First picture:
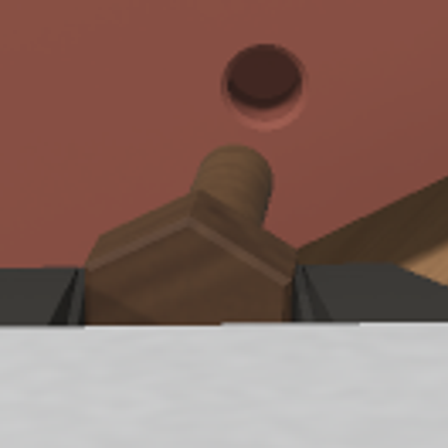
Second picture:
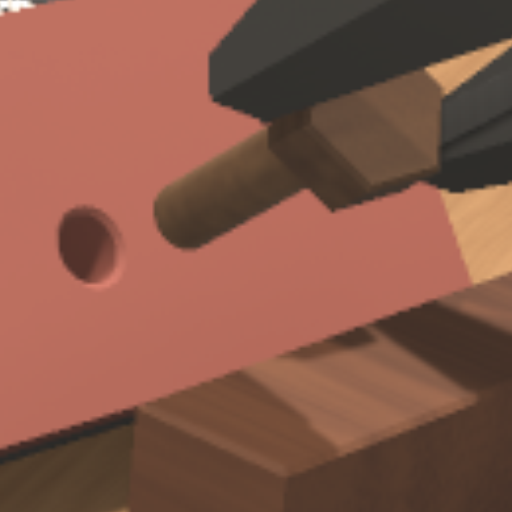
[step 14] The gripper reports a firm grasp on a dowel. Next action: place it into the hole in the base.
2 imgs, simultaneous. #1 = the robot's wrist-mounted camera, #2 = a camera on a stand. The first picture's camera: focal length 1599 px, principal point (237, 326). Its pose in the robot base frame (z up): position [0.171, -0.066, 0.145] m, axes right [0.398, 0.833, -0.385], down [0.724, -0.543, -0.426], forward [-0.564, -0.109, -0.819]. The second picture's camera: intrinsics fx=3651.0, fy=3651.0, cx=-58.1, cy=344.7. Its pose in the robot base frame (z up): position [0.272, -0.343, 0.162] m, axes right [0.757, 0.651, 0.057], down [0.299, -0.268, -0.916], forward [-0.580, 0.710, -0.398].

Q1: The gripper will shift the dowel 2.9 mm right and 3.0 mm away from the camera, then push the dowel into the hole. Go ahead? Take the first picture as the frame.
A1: No. That move goes the wrong way. Swing the dowel's tail end 6° right, pivoting on its tip. Shift the dowel 2.9 mm right and 3.0 mm toward the camera. Then push it straight in.
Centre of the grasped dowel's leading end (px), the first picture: (235, 180)
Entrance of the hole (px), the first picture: (265, 87)
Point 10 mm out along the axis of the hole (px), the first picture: (266, 117)
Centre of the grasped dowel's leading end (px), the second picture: (183, 216)
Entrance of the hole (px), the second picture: (91, 247)
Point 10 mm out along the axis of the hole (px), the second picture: (151, 220)
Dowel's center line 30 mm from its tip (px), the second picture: (361, 114)
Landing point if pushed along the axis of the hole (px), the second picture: (67, 268)
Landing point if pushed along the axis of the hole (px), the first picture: (236, 117)
